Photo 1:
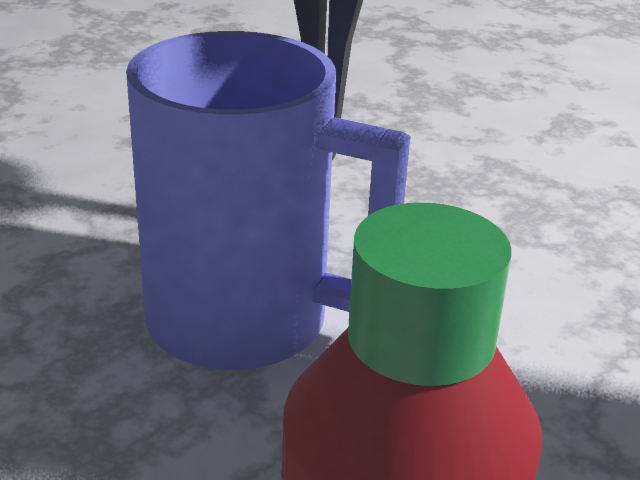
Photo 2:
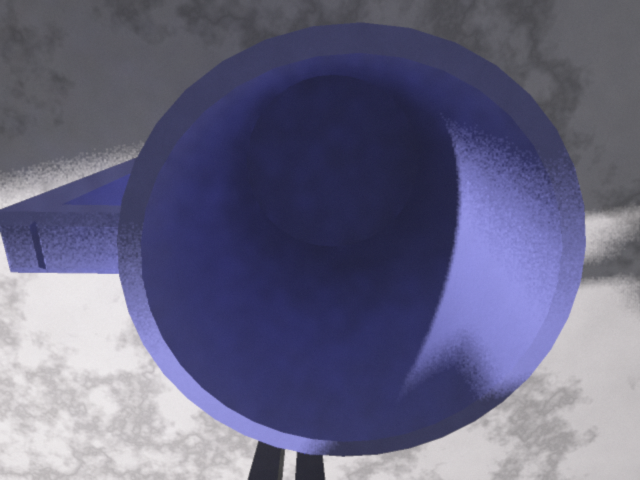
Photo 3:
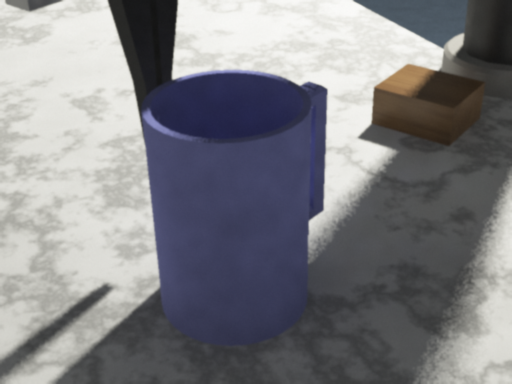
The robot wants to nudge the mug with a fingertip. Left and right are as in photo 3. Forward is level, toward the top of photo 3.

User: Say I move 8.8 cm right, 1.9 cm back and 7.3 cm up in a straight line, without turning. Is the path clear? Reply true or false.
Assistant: false
